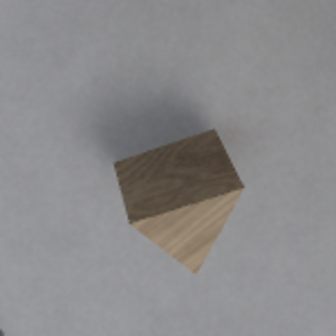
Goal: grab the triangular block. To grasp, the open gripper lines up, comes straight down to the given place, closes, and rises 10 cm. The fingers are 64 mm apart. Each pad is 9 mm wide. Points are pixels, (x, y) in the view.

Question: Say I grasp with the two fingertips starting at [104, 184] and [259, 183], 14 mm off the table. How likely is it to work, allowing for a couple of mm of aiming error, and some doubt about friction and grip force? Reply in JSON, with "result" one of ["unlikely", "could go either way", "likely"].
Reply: {"result": "likely"}
